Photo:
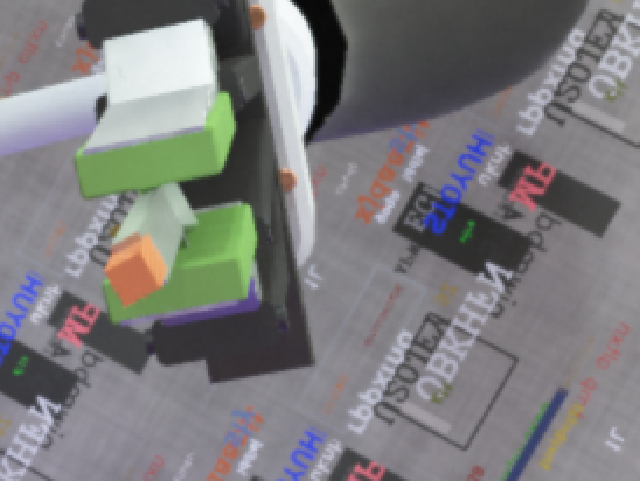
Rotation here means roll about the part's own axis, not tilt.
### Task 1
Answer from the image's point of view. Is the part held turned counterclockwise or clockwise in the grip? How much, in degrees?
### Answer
counterclockwise, 17 degrees
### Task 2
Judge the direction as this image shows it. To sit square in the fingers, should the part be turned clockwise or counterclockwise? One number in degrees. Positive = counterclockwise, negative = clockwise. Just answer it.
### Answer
-17
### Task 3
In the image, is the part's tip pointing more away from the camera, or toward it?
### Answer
toward
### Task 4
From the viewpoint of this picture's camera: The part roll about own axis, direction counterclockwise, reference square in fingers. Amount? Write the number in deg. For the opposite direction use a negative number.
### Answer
17
